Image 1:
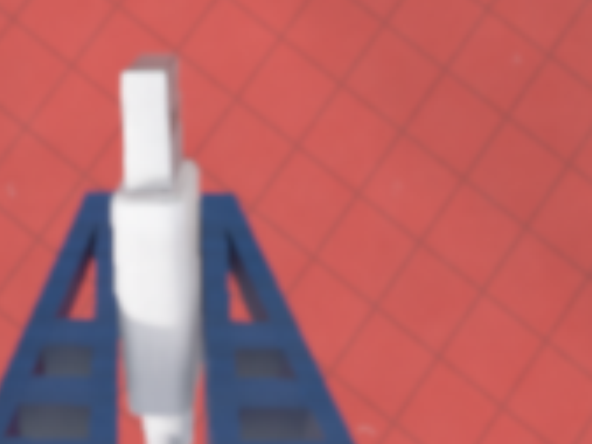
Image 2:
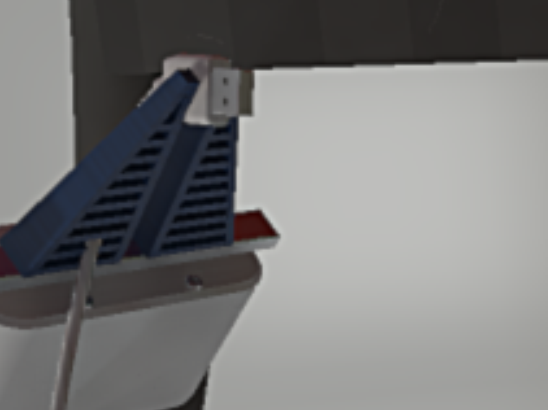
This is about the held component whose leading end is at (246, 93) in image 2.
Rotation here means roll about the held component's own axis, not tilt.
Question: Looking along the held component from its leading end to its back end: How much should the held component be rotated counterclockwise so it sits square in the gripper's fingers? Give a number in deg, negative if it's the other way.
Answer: 9
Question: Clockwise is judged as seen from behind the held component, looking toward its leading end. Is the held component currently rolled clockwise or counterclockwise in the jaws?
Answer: counterclockwise
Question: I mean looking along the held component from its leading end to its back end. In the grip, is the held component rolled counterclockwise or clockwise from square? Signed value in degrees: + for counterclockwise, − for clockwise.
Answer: -9
